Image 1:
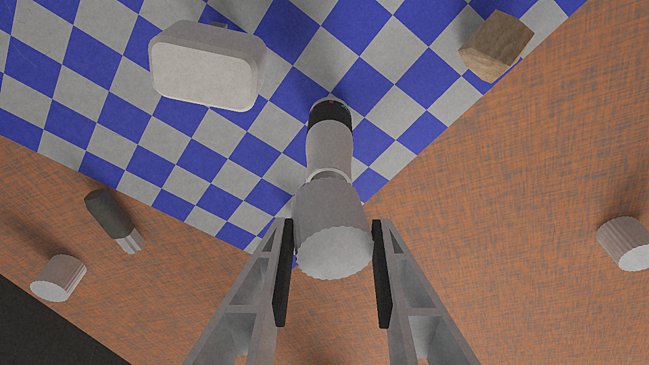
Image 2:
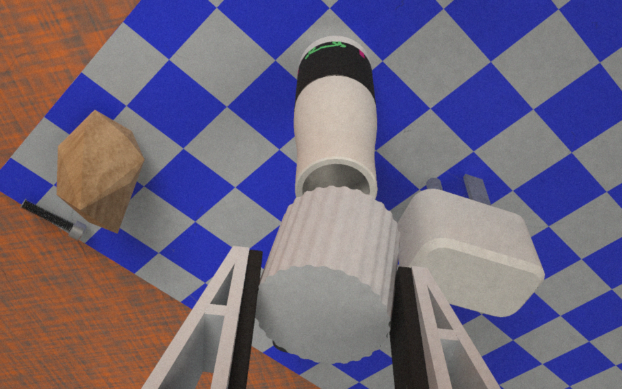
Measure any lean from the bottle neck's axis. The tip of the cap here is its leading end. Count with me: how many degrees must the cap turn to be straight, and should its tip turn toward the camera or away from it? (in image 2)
3 degrees, toward the camera.
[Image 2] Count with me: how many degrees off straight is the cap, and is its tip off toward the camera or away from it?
3 degrees, away from the camera.
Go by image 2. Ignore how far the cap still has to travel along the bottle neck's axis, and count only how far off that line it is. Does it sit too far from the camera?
Yes.
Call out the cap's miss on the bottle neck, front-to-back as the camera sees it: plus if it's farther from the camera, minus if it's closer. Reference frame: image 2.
+1.7 mm
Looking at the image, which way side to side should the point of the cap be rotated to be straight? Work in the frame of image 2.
Left
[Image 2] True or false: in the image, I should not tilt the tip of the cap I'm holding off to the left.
False
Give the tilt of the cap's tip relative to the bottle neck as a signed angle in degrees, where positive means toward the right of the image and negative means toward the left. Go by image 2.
+9°
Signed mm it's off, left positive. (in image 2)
-0.8 mm
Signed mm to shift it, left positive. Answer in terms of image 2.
0.8 mm
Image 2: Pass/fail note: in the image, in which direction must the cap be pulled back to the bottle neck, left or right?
Left
